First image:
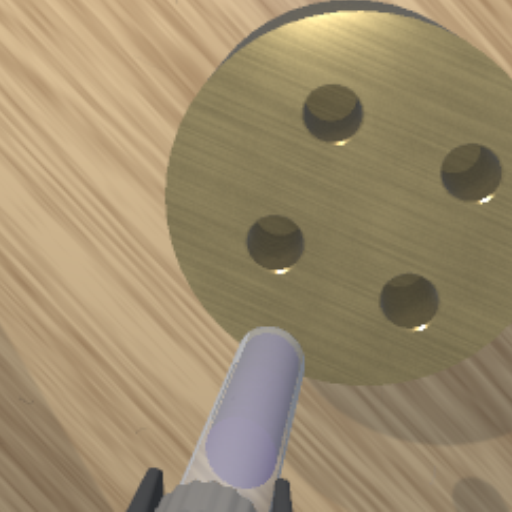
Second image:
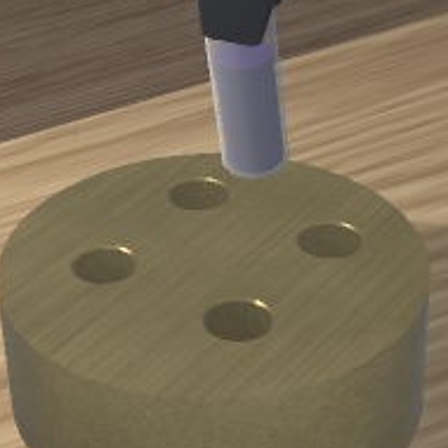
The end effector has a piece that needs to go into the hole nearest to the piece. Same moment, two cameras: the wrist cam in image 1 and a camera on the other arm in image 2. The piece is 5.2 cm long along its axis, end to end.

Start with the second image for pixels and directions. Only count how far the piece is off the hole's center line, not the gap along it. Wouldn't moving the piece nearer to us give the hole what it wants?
Yes

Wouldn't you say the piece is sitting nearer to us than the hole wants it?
No

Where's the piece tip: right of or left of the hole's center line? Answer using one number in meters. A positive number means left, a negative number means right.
-0.0049

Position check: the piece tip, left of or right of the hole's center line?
right

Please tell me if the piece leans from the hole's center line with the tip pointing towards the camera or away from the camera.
away

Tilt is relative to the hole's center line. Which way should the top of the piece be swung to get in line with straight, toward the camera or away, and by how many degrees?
Away from the camera, 6°

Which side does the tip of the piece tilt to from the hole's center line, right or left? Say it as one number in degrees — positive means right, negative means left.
5

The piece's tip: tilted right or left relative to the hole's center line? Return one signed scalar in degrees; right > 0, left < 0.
5

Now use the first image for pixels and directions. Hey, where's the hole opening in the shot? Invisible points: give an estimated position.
(275, 244)

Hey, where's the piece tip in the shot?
(271, 357)

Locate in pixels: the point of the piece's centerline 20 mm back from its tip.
(251, 418)

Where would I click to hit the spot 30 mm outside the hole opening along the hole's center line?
(267, 302)

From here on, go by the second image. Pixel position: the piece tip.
(256, 161)

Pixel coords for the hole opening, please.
(238, 319)

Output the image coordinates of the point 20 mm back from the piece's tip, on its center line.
(247, 87)

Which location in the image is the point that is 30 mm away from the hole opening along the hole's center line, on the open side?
(235, 214)

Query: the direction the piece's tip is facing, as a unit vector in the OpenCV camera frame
[0.19, 0.81, 0.56]

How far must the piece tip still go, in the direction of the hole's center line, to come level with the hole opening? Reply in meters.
0.0435 m

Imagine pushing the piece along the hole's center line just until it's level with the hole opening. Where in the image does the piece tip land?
(258, 316)

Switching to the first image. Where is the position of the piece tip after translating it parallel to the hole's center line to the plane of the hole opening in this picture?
(282, 259)
